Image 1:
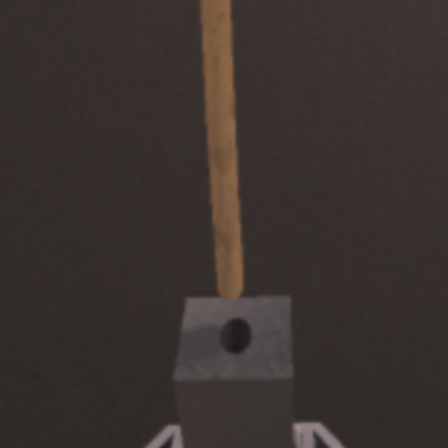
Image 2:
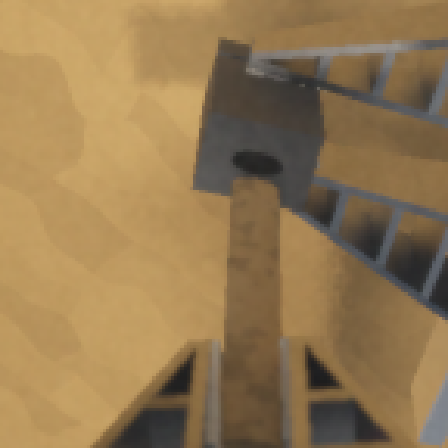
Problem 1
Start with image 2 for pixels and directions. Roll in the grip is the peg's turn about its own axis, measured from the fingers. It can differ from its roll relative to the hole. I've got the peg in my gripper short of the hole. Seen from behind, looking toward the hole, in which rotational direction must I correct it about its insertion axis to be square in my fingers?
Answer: Counter-clockwise
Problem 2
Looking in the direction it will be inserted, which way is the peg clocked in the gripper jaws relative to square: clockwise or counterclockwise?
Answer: Clockwise
